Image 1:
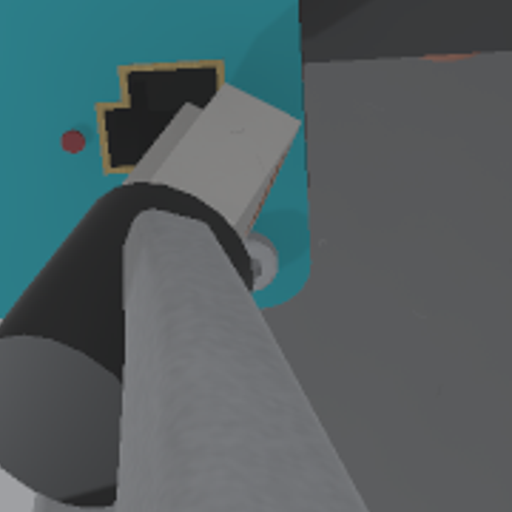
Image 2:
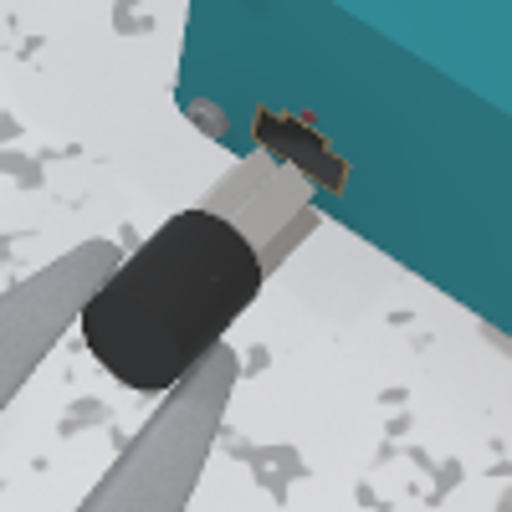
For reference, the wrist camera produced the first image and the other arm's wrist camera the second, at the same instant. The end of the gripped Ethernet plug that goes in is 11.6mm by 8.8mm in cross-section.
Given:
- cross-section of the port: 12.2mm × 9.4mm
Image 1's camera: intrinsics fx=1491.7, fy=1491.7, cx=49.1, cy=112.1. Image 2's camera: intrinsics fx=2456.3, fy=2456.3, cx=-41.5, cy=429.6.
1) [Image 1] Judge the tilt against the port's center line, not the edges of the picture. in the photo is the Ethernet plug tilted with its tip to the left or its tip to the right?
right
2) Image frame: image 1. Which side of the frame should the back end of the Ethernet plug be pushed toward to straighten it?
Right
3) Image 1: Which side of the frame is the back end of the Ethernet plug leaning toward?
Left
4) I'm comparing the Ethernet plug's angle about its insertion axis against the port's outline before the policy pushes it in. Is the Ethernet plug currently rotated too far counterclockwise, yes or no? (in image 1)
No.
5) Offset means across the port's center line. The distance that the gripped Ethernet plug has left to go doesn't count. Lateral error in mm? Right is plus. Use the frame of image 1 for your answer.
5 mm
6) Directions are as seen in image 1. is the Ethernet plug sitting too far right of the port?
yes
